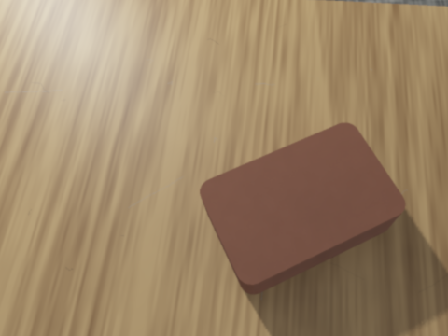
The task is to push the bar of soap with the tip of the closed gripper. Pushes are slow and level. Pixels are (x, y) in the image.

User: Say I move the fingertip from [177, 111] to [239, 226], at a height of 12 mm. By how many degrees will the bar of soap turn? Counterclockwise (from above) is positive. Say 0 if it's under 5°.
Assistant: 28
